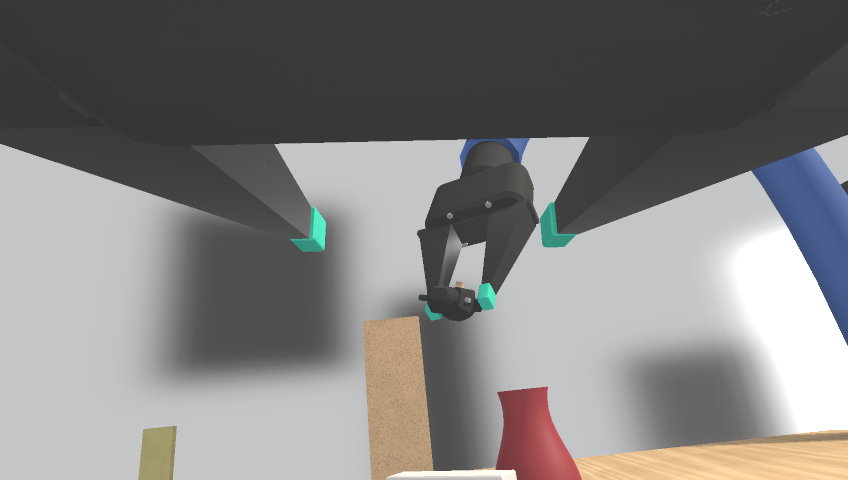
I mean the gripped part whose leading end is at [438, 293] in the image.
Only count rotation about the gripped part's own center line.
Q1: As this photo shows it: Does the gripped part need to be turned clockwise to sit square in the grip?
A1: No

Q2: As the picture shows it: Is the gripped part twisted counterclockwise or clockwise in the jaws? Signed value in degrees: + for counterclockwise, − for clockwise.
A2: -15

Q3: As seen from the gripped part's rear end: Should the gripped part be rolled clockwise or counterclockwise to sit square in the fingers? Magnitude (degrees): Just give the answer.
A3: Clockwise, 15°

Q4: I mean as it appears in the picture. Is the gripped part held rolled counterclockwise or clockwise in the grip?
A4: Clockwise
